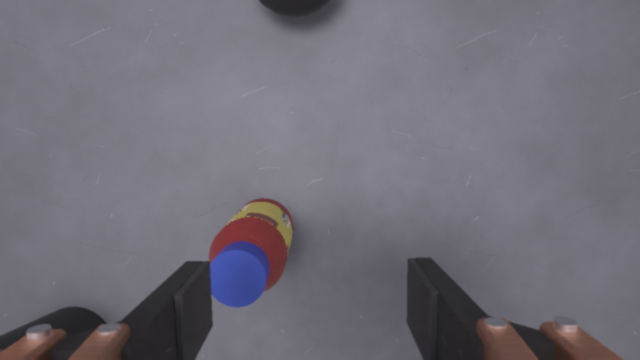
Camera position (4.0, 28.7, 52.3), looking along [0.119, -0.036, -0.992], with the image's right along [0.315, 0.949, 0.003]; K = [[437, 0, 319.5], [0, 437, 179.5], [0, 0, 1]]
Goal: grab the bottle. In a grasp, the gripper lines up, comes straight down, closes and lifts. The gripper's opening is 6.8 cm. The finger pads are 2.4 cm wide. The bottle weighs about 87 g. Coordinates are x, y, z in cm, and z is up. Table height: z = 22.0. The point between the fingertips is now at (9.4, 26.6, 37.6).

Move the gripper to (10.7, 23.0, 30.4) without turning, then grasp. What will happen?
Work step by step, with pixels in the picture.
Open fingertips: (189, 284) and (320, 282)
Their height above the table: 8.4 cm
Way in: clear.
The fingers overlap it by 2.1 cm from their tips.
Width at the pads: 3.1 cm
Once gripped, the pads press on it about 15° from head-on.
Weight: about 87 g
Center of mass: (254, 245), 0.6 cm horizontally from the middle of where it's gripped
The pads can hold that.
Answer: It's held firmly, and lifts cleanly.

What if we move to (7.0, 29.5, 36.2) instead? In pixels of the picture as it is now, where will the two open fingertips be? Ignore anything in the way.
(272, 196) and (455, 193)

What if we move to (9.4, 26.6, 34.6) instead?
(229, 264) and (391, 262)

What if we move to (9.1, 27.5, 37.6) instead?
(232, 277) and (428, 274)

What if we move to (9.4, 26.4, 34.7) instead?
(225, 267) and (389, 265)

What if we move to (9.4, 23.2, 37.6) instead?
(119, 323) and (312, 320)

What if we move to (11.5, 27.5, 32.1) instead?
(272, 283) and (414, 281)

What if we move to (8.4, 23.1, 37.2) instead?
(111, 293) and (301, 290)
